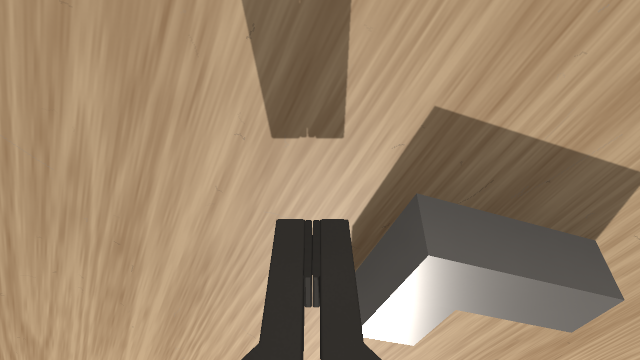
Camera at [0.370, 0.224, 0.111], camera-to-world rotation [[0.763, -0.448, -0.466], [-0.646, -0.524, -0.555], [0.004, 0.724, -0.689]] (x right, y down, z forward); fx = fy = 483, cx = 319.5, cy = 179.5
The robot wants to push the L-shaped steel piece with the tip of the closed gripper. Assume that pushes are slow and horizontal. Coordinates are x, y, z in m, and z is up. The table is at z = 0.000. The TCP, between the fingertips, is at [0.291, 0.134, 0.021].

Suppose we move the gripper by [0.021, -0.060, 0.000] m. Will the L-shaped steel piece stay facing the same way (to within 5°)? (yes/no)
yes

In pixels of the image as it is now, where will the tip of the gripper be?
[466, 291]

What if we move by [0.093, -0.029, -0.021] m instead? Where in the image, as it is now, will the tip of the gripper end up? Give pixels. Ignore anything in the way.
[630, 95]

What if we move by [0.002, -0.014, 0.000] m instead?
[345, 253]

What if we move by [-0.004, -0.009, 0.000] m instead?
[322, 254]

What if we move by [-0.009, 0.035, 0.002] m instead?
[205, 196]
